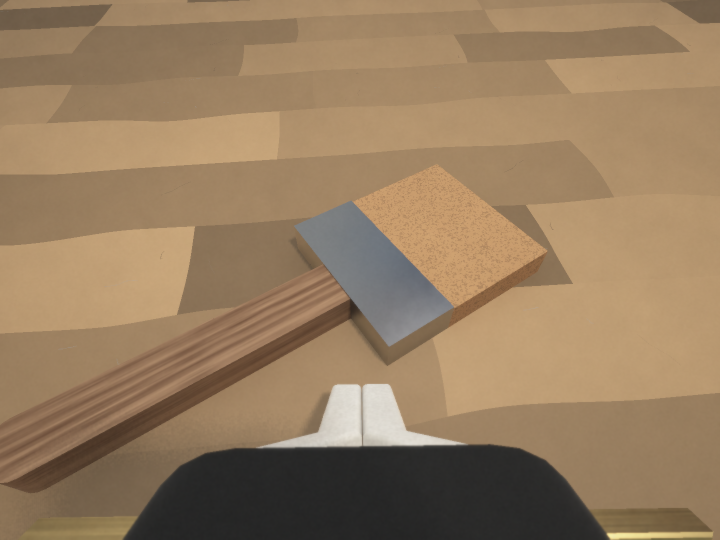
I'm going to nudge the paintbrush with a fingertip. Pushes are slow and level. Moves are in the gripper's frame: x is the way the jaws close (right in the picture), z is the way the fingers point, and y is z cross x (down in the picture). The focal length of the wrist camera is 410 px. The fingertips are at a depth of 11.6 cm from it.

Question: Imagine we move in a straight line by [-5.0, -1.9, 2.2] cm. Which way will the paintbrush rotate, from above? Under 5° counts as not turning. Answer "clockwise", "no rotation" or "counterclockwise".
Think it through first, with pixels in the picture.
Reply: The push goes from [362, 414] to [209, 327].
In the picture, it goes mostly left.
The center of mass is at [349, 284].
The push's line passes below the center of mass.
Pushing left, below the center of mass, turns it clockwise.
Answer: clockwise

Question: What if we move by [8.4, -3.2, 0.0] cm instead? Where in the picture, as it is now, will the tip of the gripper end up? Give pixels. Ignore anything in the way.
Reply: [671, 300]
